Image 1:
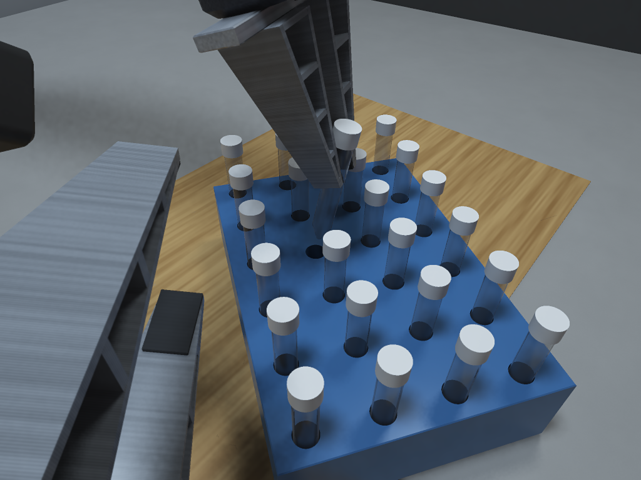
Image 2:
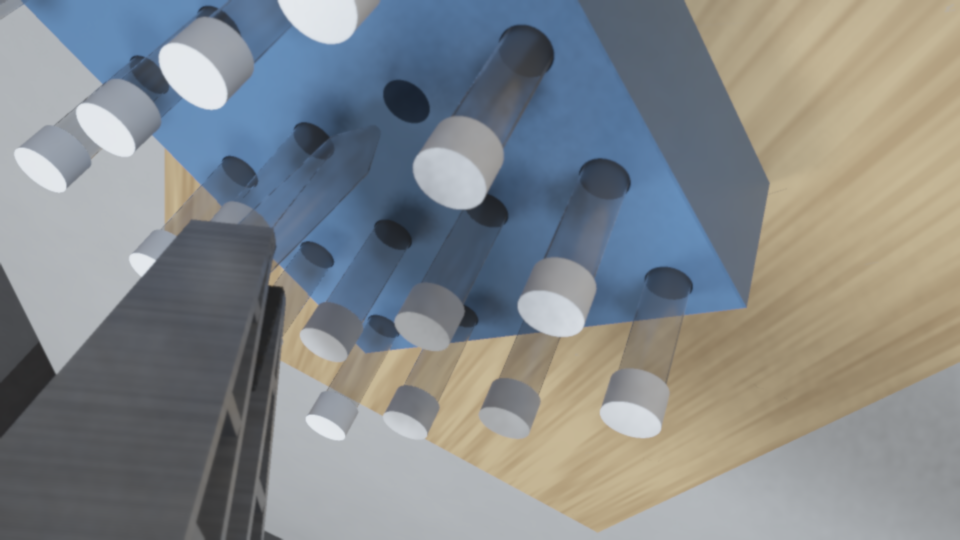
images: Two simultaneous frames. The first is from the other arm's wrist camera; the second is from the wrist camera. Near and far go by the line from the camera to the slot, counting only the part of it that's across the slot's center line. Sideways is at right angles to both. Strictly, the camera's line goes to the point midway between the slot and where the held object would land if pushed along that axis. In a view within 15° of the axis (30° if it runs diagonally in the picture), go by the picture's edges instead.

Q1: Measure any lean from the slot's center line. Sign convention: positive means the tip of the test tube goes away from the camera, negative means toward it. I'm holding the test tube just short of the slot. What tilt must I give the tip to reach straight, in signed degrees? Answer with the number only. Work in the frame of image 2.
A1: 6.8

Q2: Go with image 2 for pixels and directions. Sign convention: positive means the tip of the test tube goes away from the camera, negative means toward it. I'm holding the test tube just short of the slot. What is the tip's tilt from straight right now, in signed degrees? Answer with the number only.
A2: -6.8

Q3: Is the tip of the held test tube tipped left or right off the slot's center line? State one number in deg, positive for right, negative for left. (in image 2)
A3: 7.4

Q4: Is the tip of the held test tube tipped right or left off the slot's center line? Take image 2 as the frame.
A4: Right

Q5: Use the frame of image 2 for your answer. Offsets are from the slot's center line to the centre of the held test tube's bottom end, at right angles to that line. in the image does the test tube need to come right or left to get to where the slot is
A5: right

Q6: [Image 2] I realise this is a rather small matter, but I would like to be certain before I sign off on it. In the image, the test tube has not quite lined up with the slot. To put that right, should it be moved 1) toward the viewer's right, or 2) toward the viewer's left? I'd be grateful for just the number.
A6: 1
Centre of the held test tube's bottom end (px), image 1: (318, 237)
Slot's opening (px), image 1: (315, 251)
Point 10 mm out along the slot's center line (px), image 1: (315, 239)
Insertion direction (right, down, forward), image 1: [-0.02, 0.74, 0.68]
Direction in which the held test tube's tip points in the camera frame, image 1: [-0.19, 0.71, 0.68]
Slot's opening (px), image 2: (406, 102)
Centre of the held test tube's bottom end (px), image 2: (376, 130)
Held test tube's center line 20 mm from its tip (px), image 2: (320, 184)
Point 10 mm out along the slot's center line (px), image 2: (387, 127)
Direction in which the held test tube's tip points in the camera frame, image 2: [0.51, -0.67, 0.53]
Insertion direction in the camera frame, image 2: [0.36, -0.71, 0.60]
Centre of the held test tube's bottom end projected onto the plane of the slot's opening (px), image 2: (399, 99)
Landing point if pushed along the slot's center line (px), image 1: (318, 252)

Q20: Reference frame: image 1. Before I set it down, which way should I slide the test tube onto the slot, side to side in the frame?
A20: Left

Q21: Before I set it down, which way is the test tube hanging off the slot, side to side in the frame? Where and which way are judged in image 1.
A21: Right

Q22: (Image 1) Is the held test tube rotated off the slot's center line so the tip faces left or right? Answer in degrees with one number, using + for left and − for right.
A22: 9.9

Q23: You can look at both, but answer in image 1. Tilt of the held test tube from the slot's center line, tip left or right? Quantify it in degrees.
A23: 9.9 degrees left
